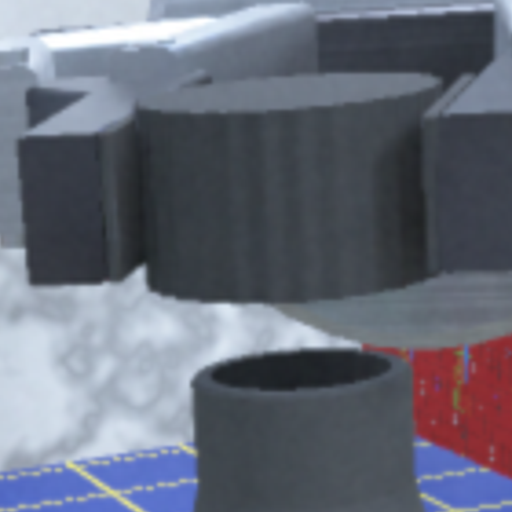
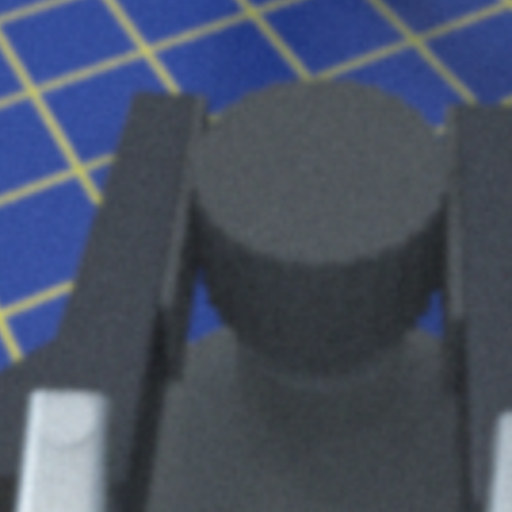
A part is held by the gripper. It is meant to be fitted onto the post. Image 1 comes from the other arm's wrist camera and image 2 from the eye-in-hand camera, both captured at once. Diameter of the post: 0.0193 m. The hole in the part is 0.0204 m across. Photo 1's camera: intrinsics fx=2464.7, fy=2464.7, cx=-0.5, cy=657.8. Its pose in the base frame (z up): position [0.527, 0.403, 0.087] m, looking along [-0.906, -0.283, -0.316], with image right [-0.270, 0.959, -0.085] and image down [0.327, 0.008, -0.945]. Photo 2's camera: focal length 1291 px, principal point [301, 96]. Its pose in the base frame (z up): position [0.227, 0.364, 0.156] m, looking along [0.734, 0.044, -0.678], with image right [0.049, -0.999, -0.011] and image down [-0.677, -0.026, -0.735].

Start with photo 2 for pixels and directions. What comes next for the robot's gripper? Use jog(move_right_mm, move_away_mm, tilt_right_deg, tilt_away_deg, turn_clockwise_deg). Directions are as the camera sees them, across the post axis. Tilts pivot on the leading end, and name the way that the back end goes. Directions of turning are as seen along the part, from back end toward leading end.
jog(0.0, -0.1, 0, 0, 0)
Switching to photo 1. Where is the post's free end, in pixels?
[300, 370]
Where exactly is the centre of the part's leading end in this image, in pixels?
[295, 275]
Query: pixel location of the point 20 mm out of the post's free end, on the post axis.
[289, 138]
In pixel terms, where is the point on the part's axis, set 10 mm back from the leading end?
[289, 158]
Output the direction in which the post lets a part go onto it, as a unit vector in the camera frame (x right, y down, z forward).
[0.08, 0.94, 0.32]
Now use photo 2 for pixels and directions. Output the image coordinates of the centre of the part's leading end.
[320, 265]
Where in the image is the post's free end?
[320, 315]
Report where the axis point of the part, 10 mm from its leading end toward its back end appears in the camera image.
[320, 201]
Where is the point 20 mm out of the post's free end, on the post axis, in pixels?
[319, 191]
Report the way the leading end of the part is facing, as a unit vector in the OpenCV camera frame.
[0.01, 0.74, 0.68]
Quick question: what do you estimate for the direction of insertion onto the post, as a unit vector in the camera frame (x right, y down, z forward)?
[0.01, 0.74, 0.68]
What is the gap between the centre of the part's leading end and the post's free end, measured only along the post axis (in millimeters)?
8.4 mm
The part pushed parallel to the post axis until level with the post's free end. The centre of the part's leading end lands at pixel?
[320, 314]
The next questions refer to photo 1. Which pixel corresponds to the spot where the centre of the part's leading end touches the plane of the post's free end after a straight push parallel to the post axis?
[299, 370]
